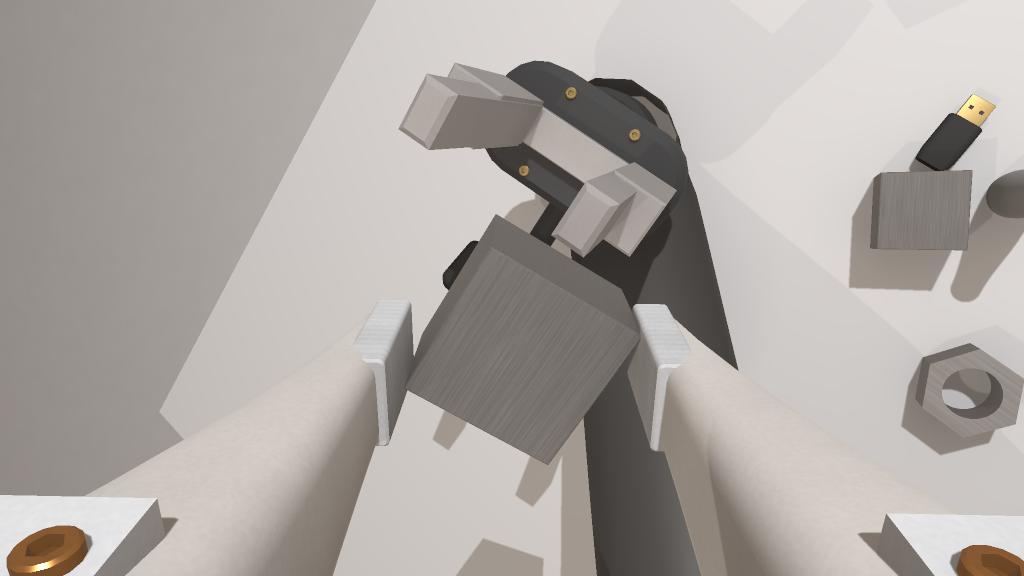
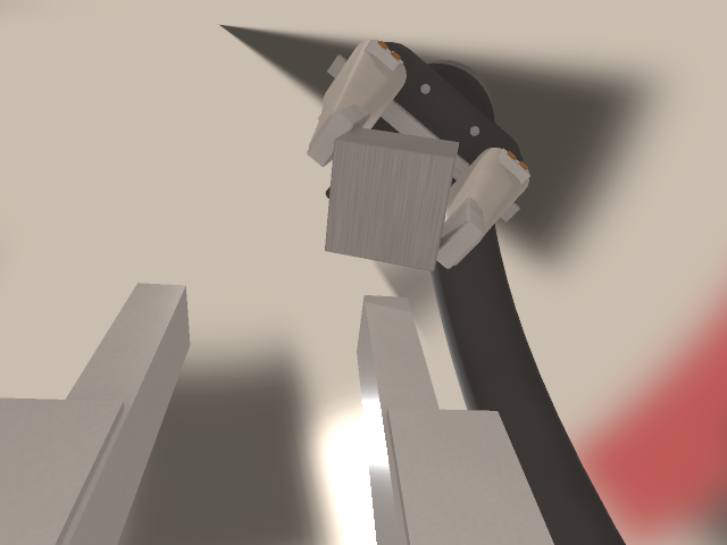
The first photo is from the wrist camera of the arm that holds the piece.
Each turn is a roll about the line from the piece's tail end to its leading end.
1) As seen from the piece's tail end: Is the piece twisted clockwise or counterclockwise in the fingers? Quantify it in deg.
clockwise, 31 deg
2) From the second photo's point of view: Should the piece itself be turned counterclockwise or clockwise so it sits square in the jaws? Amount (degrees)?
clockwise, 31 deg
